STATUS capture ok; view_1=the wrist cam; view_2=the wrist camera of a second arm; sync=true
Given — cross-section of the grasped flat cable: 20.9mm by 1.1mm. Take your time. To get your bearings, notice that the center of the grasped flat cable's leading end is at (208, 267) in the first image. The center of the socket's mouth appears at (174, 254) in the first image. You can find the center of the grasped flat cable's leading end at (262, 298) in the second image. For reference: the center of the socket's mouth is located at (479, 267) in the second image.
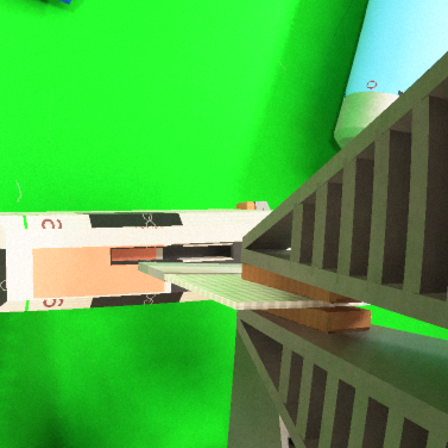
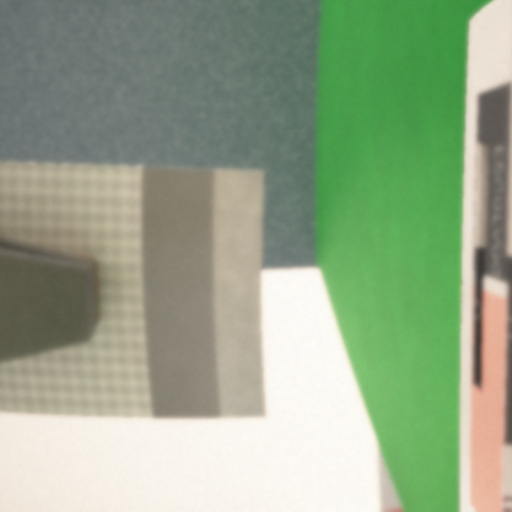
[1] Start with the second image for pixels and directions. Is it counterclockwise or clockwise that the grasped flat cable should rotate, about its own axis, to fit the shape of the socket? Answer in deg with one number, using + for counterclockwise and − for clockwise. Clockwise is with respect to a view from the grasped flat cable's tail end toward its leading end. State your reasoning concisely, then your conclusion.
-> Across its leading end, its midline runs from (263, 170) to (266, 415)
Matched to the socket, that would run from (263, 170) to (267, 417)
So it's rolled about 4° clockwise
Final answer: +4
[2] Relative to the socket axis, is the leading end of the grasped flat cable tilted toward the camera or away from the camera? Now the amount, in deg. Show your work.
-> Leading end at (262, 298)
10 mm back along its center line: (143, 297)
If it were straight, that would be at (144, 296)
The difference has a component of 0.6 px toward the camera
At about 1.98 px/mm, that's 0.6 / 1.98 = 0.3 mm
Its tail end leans asin(0.3 / 10) = 2° that way, so its leading end points away from the camera
Final answer: 2 degrees away
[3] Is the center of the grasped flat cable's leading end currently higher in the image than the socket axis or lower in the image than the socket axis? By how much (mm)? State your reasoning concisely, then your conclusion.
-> Leading end at (262, 298), socket at (479, 267)
Gap along the axis ≈ 19.1 mm
Pushed straight in, it lands at (479, 294)
Its miss has a component of 27.8 px down in the image
Scale that way ≈ 11.13 px/mm
Offset = 27.8 / 11.13 = 2.5 mm
Final answer: 2.5 mm lower
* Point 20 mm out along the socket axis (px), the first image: (226, 265)
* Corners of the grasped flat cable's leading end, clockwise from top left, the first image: (138, 261), (271, 264), (271, 271), (137, 270)
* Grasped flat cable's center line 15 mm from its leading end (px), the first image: (260, 283)
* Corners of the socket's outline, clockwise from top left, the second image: (477, 144), (486, 142), (481, 388), (473, 381)
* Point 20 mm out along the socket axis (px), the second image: (251, 267)
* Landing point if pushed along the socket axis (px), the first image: (160, 256)
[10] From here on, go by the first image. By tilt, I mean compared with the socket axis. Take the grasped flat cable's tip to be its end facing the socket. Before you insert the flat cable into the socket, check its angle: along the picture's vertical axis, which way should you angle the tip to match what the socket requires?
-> Down
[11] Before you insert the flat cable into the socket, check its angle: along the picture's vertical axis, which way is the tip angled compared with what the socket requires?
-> Up
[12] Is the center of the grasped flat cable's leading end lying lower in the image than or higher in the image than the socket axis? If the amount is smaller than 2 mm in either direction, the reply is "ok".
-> ok
